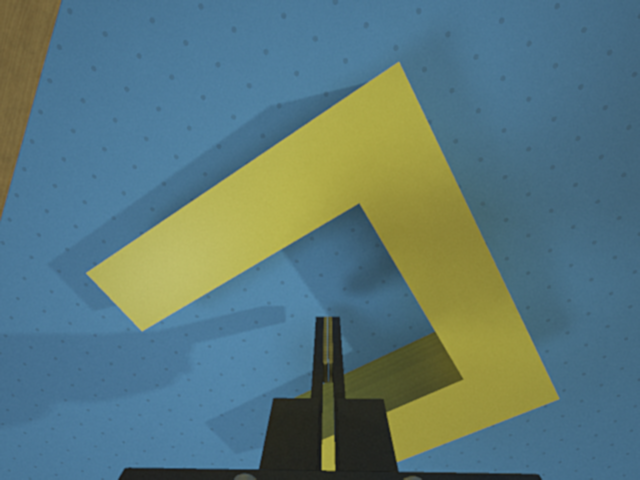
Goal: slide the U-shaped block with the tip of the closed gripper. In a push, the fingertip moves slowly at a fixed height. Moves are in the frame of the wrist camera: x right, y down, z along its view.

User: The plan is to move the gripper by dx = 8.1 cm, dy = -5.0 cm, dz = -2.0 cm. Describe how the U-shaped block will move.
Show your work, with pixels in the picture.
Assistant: The push goes from (327, 325) to (546, 206).
In the picture, it goes mostly right.
The center of mass is at (361, 303). Projected to the push's height, it's at (361, 308).
The push's line passes through the center of mass.
Pushing right, through the center of mass, slides it with almost no turn.
Answer: It slides along with almost no turn.
